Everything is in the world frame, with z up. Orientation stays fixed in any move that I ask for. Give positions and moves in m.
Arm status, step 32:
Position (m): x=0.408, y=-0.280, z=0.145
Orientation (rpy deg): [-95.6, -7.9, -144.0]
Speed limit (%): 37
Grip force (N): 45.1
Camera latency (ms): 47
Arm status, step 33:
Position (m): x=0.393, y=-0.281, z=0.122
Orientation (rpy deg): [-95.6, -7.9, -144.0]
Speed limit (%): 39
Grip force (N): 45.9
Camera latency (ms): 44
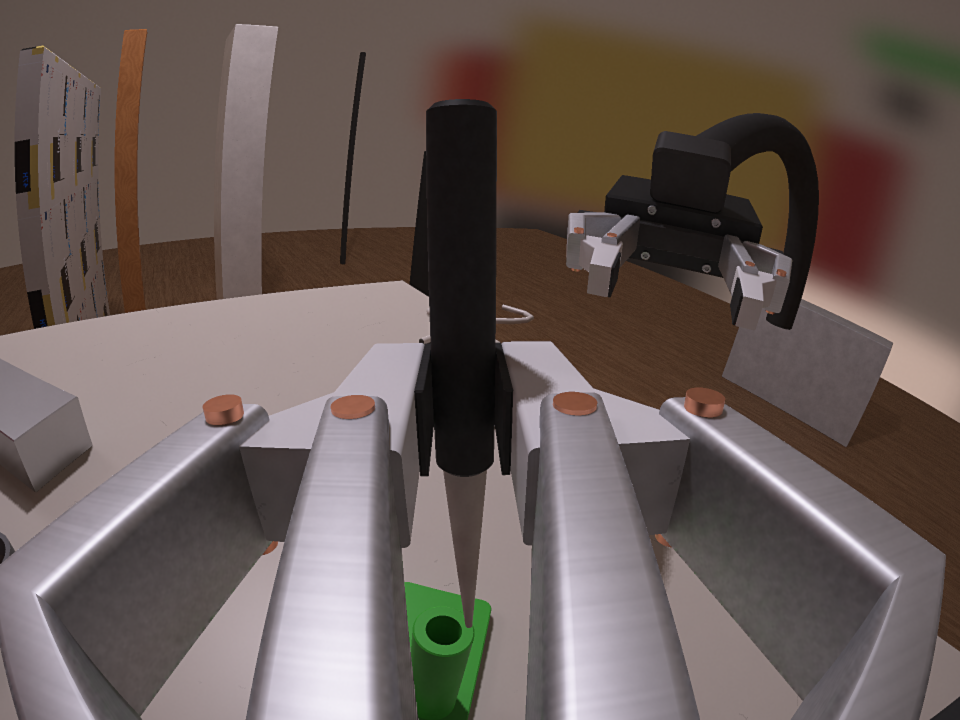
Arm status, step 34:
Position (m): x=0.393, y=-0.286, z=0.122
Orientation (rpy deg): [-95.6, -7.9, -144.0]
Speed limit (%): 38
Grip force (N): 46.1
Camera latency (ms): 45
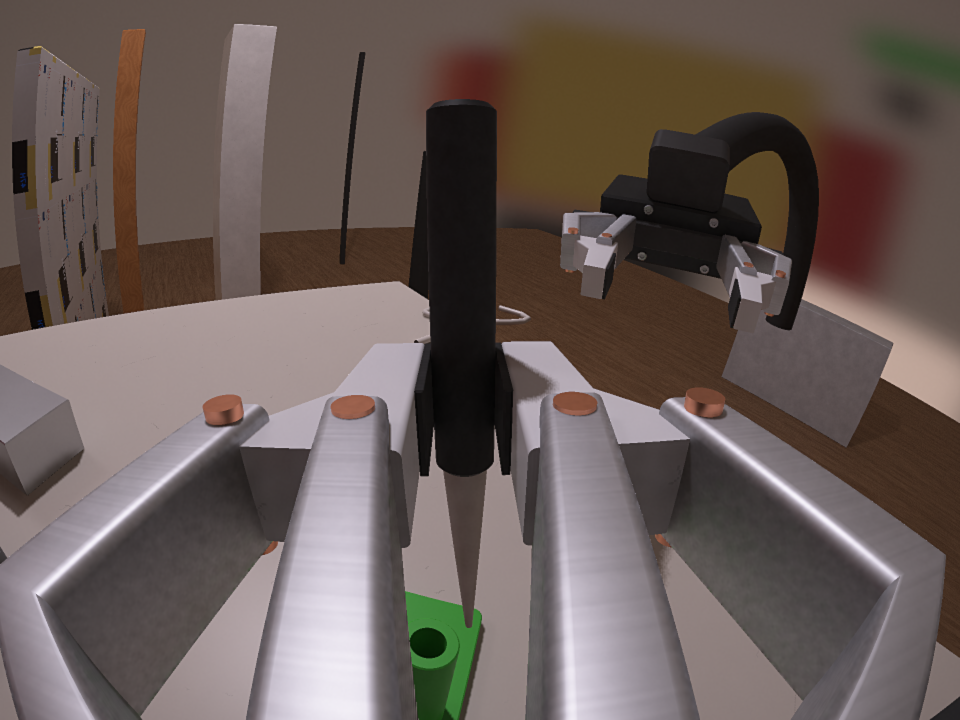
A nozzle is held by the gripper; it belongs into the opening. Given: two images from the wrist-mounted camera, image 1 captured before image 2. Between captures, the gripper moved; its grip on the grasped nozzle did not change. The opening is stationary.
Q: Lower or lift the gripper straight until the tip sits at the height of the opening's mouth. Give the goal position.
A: x=0.393, y=-0.286, z=0.113

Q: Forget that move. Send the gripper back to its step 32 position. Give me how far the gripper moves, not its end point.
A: x=0.015, y=0.006, z=0.023

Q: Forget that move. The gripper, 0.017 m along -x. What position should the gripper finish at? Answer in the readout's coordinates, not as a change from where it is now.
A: x=0.376, y=-0.286, z=0.122
